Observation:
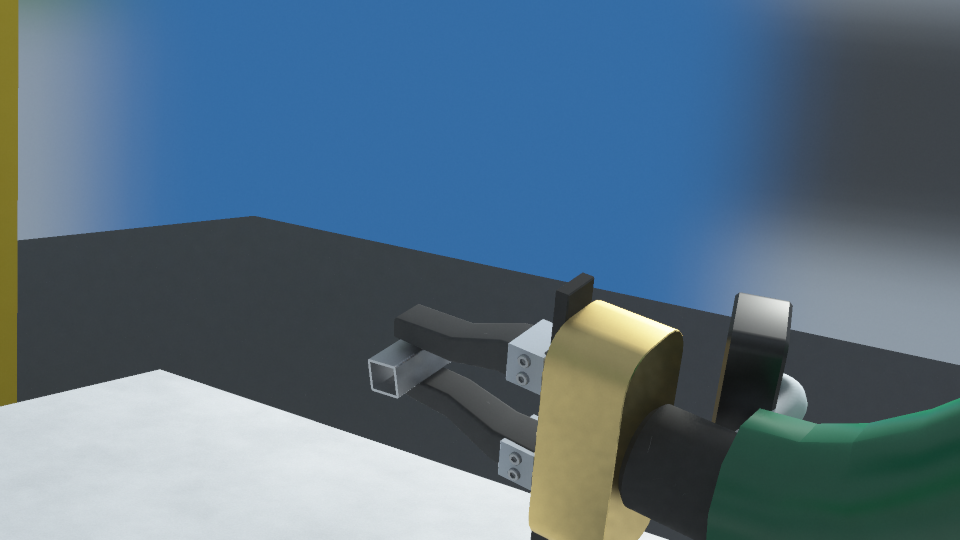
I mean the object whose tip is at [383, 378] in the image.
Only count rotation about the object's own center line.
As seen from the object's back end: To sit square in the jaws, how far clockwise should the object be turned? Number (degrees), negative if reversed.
-9
